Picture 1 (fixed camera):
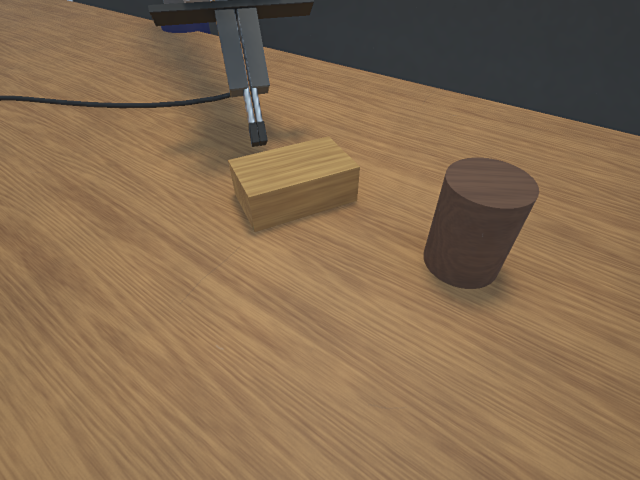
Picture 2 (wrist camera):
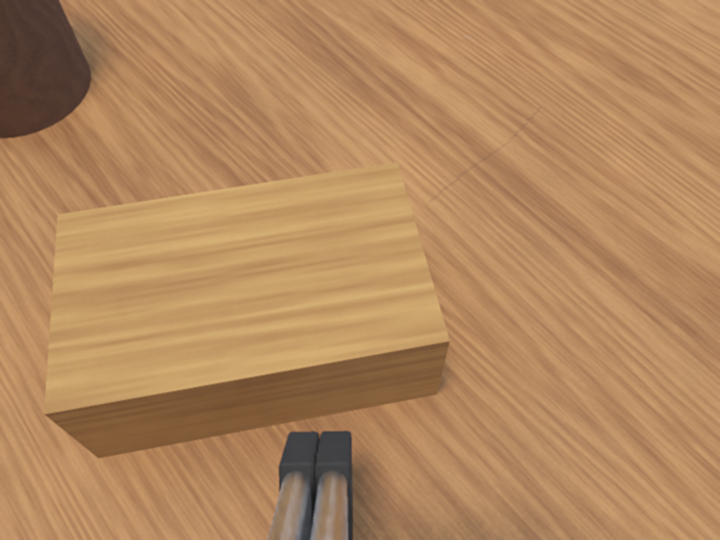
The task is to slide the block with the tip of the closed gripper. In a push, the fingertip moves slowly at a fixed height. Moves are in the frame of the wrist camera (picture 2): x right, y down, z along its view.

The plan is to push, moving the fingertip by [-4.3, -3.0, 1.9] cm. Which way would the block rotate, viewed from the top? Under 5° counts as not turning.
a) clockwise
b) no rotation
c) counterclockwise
a
